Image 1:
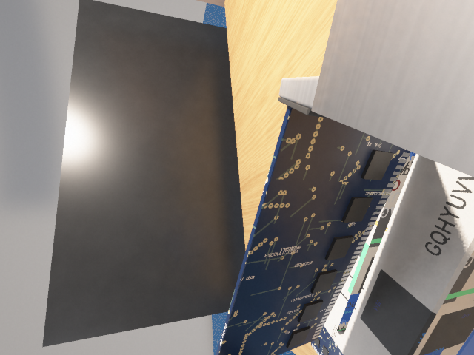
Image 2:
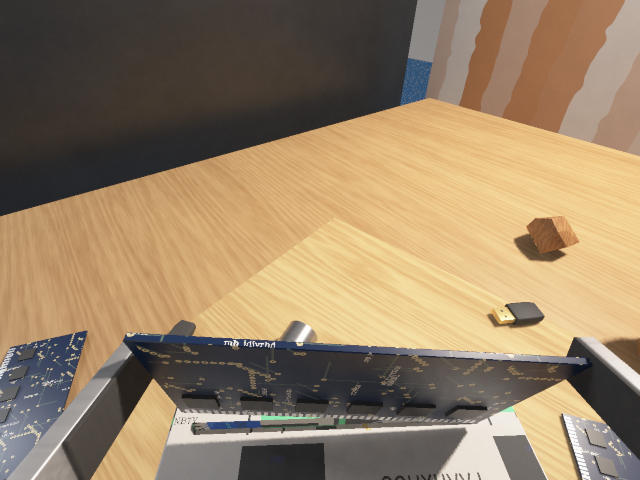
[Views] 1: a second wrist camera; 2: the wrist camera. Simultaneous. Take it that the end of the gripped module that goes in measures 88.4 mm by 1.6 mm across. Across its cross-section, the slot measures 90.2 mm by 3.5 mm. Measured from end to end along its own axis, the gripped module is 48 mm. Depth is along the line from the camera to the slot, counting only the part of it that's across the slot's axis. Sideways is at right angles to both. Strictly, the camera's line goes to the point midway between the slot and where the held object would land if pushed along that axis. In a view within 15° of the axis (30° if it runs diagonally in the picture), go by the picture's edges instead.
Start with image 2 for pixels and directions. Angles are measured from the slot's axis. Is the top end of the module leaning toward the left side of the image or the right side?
Right side

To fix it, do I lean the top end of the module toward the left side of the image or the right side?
Left side

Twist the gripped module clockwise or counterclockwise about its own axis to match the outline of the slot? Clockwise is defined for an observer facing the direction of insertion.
Counterclockwise

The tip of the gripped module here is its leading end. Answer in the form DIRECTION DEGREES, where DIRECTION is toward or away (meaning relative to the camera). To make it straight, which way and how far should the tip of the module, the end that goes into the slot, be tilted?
toward 7
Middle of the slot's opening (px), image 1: [372, 250]
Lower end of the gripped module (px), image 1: [357, 254]
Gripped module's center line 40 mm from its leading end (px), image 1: [265, 271]
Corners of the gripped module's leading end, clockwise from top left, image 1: [410, 140], [416, 141], [318, 335], [316, 332]
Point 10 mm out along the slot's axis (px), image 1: [350, 252]
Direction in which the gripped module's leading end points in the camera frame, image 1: [0.88, 0.04, 0.47]
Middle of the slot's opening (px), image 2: [335, 423]
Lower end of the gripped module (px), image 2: [334, 415]
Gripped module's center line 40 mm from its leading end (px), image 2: [362, 365]
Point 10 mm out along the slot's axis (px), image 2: [336, 410]
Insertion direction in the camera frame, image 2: [-0.01, 0.77, 0.64]
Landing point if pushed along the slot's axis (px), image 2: [333, 424]
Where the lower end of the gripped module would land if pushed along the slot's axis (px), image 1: [372, 252]
